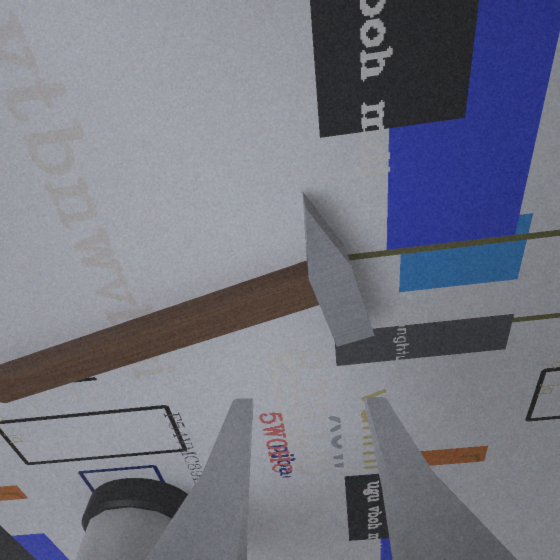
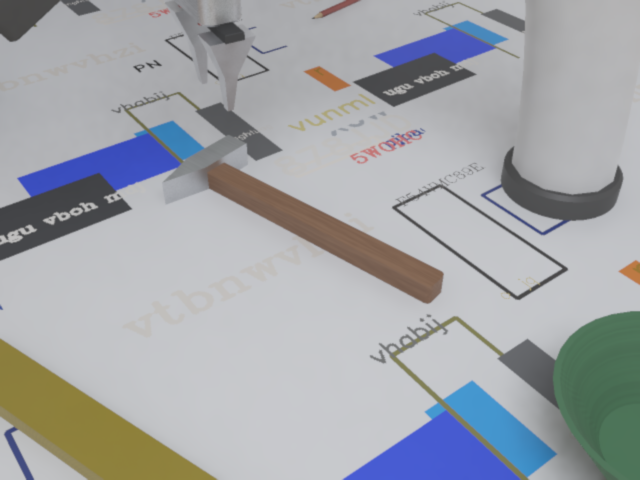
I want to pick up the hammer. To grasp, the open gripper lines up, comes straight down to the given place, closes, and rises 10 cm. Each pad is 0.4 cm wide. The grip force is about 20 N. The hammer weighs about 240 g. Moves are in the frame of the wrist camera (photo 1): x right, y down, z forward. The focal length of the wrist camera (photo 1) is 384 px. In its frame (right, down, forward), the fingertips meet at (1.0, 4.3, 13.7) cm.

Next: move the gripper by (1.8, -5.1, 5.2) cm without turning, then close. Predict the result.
It's held firmly, and lifts cleanly.

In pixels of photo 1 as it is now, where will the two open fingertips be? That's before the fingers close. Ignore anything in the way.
(296, 265) and (377, 264)

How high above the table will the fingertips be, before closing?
1.0 cm
